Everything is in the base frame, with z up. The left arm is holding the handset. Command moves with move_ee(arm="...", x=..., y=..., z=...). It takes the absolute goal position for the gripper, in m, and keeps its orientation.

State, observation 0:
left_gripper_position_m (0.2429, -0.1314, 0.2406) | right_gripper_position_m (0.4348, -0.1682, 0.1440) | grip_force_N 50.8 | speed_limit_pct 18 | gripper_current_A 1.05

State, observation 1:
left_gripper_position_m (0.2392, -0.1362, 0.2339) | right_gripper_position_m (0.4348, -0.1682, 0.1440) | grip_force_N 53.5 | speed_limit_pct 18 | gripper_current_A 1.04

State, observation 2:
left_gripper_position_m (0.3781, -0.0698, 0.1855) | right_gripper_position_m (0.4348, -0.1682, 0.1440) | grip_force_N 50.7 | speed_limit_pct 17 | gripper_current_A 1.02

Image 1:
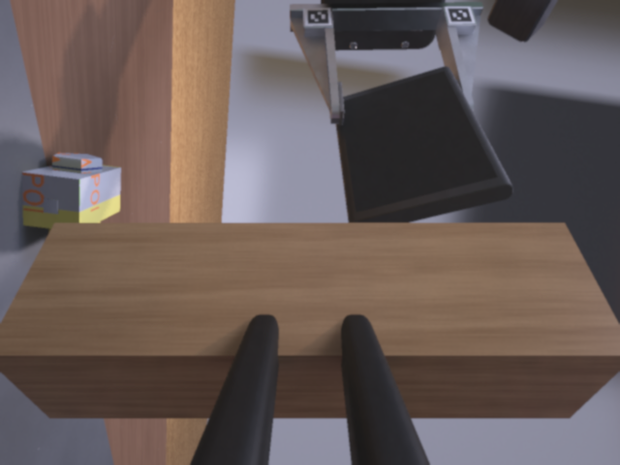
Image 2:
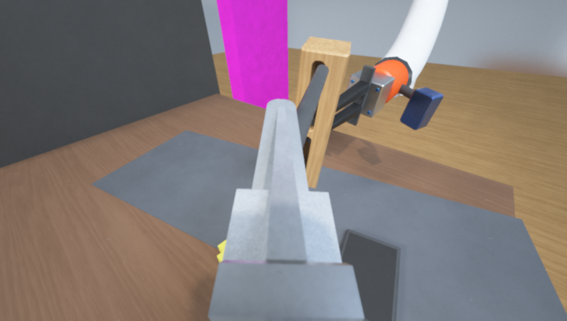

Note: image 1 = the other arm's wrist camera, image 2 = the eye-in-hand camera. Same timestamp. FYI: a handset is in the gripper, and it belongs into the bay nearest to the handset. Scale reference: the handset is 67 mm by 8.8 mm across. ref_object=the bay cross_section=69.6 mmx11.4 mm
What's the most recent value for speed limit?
17%
